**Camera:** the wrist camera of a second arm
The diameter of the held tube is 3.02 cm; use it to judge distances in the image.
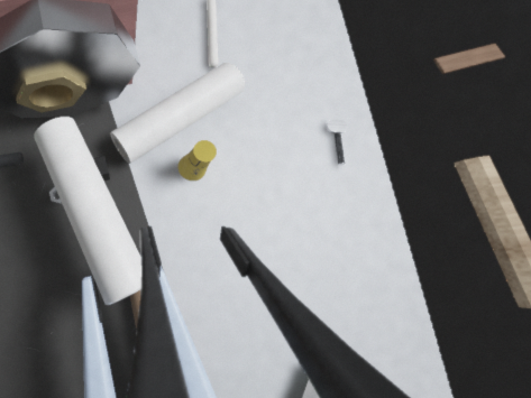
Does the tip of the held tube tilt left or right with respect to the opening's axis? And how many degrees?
Left, 13°
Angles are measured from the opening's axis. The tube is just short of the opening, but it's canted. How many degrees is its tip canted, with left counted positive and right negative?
+13°
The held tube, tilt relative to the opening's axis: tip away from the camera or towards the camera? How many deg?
Away, 4°
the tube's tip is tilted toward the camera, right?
no
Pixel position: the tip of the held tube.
x=54, y=130
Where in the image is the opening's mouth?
x=51, y=96
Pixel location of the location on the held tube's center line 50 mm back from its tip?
x=83, y=193
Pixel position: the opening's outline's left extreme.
x=29, y=99
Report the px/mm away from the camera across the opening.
0.7
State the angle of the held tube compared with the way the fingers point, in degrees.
14°
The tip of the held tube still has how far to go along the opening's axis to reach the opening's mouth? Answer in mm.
27.6 mm
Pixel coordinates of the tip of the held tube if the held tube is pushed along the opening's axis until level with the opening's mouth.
x=48, y=95
